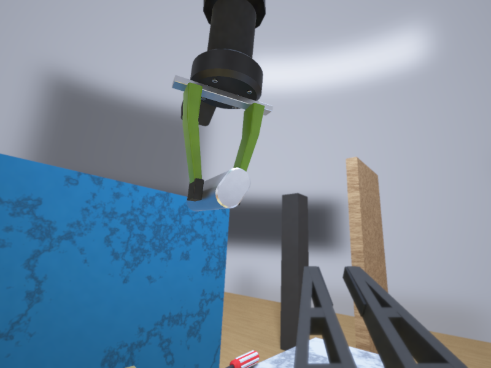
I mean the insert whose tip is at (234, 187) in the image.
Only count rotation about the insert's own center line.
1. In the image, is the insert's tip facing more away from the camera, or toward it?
toward
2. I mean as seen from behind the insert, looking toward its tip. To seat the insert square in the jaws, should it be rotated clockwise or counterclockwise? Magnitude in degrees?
clockwise, 31°
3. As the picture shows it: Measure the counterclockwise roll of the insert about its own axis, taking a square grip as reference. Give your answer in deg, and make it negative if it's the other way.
-31
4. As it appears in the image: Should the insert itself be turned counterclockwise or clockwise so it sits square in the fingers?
counterclockwise
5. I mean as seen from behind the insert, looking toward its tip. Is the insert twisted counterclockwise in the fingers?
yes
